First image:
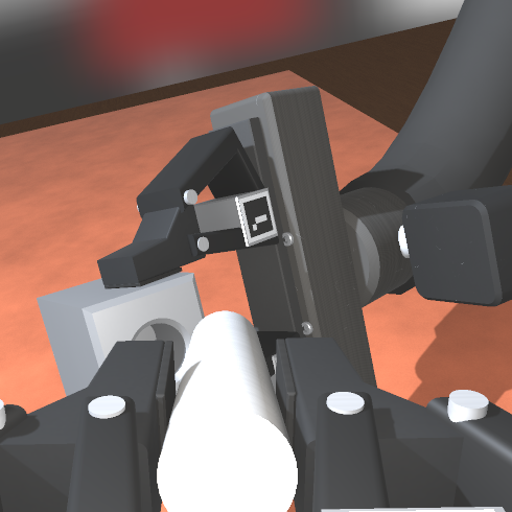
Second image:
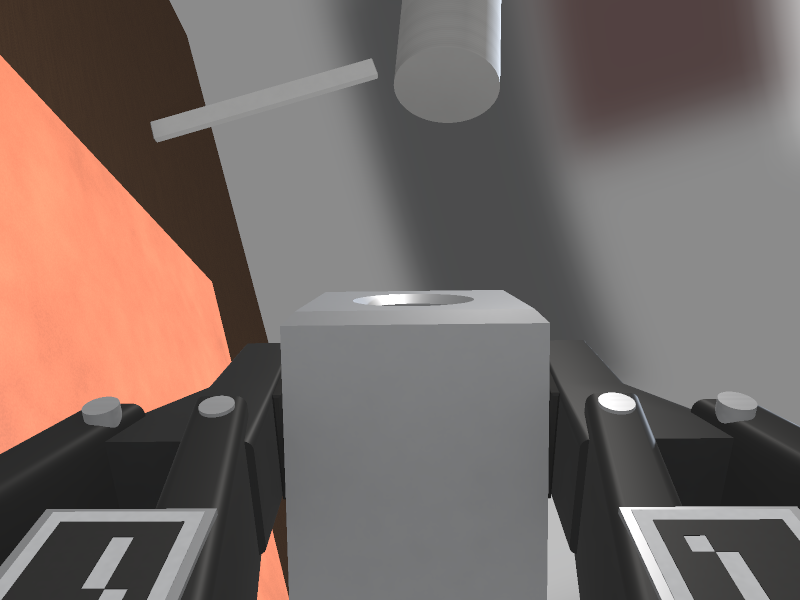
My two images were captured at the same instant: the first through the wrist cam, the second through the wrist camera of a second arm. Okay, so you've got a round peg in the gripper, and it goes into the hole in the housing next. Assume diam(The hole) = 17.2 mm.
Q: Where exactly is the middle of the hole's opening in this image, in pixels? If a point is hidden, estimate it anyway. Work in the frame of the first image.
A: (161, 353)
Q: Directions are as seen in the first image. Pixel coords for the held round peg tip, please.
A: (224, 344)
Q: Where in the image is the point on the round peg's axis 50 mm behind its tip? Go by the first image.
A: (225, 400)
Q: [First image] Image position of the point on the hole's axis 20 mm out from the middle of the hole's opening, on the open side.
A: (192, 362)
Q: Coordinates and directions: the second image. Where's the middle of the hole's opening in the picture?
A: (413, 299)
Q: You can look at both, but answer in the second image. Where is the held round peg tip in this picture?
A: (446, 88)
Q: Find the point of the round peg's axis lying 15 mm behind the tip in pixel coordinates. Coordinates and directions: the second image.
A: (450, 17)
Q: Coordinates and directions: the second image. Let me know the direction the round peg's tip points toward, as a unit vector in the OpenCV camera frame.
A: [-0.07, 0.92, -0.39]
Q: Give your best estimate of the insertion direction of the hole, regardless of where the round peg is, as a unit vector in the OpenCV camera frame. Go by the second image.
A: [0.01, 0.99, 0.10]
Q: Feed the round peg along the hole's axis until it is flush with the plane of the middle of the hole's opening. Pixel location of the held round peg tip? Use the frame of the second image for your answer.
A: (447, 301)
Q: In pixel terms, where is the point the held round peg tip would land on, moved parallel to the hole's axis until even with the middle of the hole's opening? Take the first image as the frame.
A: (167, 330)
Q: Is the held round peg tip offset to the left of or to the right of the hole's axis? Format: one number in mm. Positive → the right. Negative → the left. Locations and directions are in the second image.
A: 6
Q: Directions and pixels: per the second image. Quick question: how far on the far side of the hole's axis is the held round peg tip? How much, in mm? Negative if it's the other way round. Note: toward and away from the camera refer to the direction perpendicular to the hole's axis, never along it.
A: -3
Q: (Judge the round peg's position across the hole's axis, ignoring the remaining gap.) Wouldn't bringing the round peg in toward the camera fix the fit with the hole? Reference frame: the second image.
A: No
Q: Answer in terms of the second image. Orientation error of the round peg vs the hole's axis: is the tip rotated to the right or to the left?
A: left
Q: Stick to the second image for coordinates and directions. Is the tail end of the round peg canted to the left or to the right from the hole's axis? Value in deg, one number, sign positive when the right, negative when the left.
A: 4
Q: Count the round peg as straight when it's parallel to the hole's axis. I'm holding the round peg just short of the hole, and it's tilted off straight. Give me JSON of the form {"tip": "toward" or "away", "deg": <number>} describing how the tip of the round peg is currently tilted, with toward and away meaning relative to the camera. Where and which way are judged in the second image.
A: {"tip": "toward", "deg": 29}
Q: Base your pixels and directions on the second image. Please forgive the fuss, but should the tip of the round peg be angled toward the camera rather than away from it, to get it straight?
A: No
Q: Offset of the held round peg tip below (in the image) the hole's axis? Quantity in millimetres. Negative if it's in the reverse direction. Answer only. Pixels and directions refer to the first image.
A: -7
